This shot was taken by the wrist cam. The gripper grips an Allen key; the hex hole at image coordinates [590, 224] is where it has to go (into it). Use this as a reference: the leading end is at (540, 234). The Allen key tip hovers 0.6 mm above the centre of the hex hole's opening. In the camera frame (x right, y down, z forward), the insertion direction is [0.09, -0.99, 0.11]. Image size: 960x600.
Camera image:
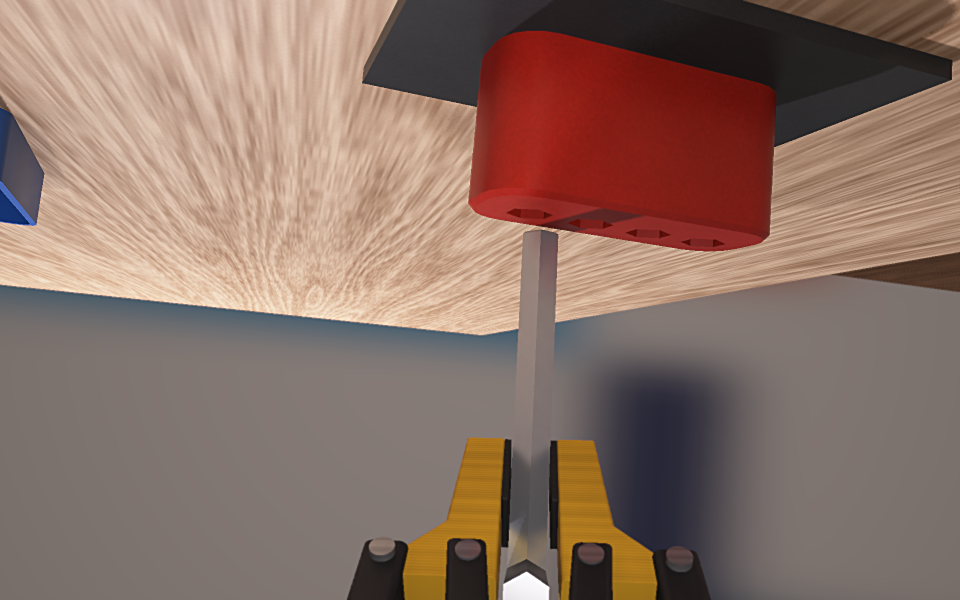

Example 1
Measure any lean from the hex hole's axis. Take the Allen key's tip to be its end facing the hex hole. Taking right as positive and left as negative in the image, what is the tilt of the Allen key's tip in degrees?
-2°
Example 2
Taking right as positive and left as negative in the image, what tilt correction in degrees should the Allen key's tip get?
2°
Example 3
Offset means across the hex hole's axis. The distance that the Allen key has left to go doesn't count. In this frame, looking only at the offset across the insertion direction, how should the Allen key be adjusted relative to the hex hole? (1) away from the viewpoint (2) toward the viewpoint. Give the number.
2
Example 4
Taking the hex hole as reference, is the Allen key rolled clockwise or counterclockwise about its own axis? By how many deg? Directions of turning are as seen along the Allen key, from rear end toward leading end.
Counterclockwise, 22°
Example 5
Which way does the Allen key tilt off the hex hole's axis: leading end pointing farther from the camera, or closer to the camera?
Farther
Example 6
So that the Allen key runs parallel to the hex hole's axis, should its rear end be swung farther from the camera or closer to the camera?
Farther
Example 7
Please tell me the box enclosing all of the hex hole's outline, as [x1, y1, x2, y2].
[568, 219, 612, 228]
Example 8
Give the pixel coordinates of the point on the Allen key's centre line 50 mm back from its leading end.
(531, 456)
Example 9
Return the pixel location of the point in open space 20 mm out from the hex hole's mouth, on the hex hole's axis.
(583, 317)
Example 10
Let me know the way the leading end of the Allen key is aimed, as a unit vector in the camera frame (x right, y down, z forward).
[0.06, -0.98, 0.21]
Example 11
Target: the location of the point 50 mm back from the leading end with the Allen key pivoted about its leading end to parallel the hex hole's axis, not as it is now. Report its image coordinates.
(522, 454)
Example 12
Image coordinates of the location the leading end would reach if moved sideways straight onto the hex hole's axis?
(590, 226)
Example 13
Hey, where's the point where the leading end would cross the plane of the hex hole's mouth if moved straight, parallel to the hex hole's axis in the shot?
(540, 232)
